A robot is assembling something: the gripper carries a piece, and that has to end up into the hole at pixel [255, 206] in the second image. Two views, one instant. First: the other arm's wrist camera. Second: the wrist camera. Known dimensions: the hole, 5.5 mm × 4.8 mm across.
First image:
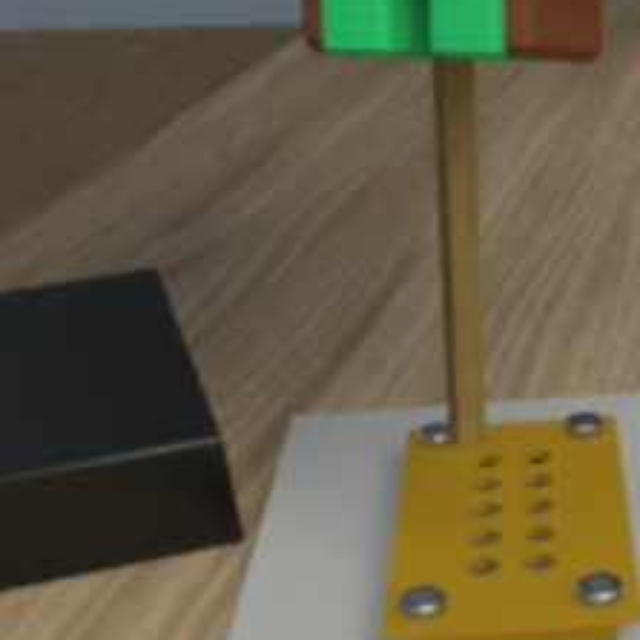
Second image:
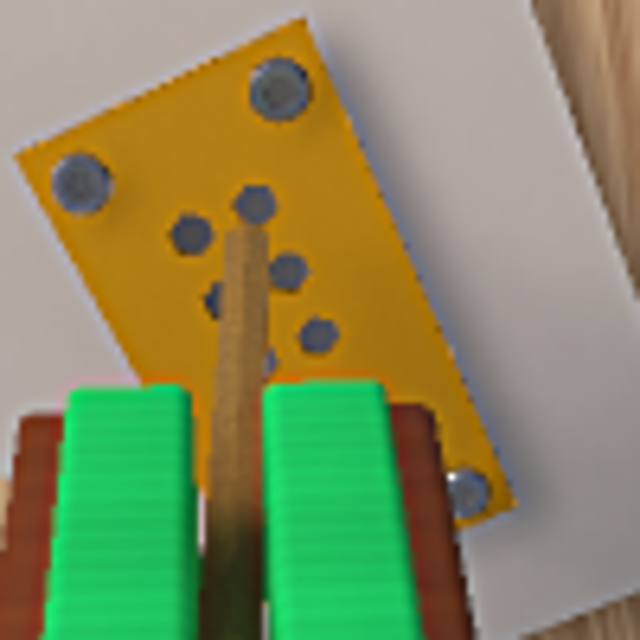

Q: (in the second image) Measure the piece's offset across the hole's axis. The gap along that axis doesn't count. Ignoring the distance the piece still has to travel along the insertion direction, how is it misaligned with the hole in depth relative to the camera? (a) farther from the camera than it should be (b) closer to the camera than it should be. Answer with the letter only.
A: b

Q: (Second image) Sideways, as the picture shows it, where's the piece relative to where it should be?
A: Too far left

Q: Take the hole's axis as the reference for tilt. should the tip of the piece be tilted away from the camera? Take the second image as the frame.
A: yes

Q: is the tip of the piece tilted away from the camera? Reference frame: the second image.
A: no

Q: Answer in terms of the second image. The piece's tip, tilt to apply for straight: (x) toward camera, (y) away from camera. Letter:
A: y

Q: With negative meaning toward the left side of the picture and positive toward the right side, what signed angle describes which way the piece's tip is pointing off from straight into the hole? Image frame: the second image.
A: +2°

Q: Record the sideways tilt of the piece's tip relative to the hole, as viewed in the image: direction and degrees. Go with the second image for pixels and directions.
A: Right, 2°
